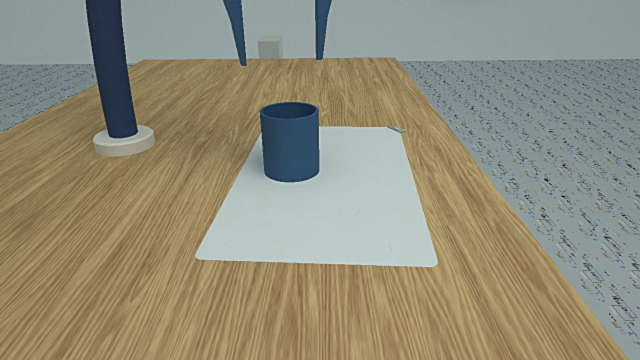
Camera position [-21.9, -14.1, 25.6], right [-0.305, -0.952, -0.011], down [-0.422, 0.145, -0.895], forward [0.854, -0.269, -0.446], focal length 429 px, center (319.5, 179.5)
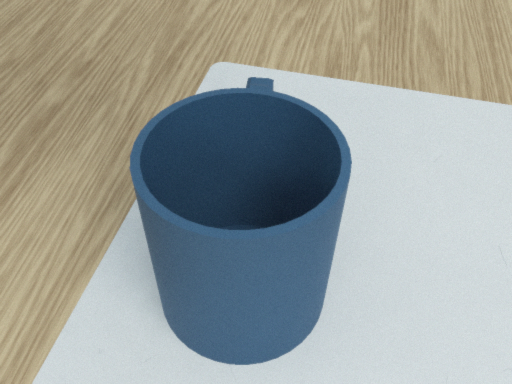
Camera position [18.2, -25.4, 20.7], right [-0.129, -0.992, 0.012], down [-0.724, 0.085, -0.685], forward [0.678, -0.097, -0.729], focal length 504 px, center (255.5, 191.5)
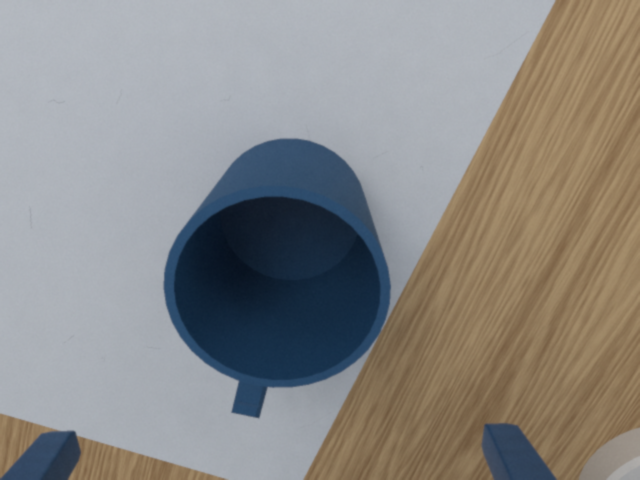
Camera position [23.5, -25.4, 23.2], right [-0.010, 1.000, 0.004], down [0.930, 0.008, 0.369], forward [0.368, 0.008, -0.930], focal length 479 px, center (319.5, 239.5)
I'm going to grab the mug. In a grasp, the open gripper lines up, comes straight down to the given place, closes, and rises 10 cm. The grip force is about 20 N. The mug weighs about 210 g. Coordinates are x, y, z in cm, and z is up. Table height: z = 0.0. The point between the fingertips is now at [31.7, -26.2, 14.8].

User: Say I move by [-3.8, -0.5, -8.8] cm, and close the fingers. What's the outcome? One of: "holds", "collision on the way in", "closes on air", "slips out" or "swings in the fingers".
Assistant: slips out

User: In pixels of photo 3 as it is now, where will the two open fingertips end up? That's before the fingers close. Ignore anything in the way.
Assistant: [158, 179] and [406, 174]

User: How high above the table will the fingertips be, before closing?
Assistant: 6.0 cm

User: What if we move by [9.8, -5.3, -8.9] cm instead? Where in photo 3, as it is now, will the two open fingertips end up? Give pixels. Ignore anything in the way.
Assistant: [90, 459] and [282, 456]
